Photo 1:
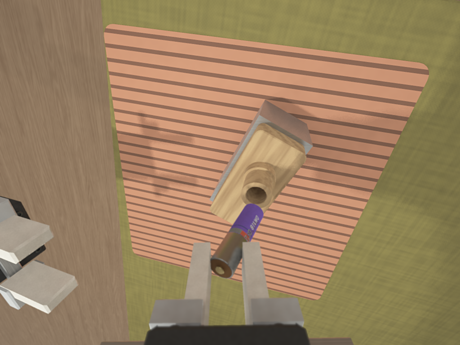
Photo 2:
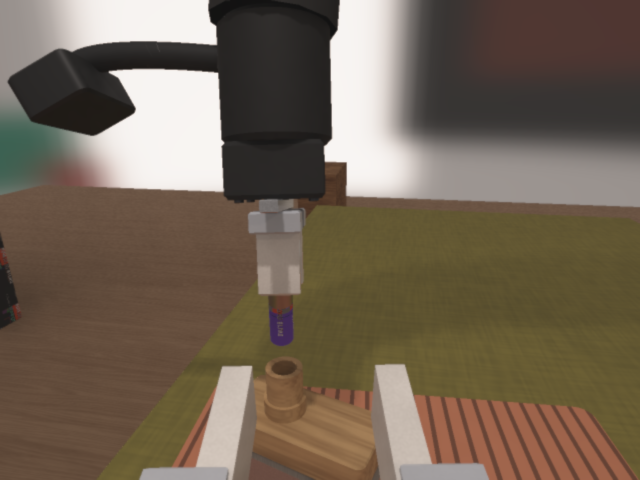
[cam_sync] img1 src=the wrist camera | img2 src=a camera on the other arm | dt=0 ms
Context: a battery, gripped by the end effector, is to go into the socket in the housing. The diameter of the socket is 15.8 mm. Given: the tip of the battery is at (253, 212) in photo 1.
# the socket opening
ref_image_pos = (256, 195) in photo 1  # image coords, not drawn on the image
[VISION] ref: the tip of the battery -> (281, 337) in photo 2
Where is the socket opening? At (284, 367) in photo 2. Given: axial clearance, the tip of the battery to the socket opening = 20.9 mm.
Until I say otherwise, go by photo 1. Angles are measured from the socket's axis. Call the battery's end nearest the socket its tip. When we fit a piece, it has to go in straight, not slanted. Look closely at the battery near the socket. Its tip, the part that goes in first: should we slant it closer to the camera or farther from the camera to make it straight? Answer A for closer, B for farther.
B
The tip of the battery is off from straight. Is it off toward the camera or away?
toward
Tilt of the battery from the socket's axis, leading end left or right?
Right
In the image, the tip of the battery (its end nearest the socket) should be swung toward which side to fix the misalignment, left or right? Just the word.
left
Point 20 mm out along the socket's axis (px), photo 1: (253, 212)
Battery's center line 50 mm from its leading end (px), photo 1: (220, 268)
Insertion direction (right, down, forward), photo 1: [0.20, -0.46, 0.86]
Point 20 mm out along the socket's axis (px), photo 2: (283, 339)
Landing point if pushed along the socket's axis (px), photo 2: (282, 366)
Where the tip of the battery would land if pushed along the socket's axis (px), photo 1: (256, 195)
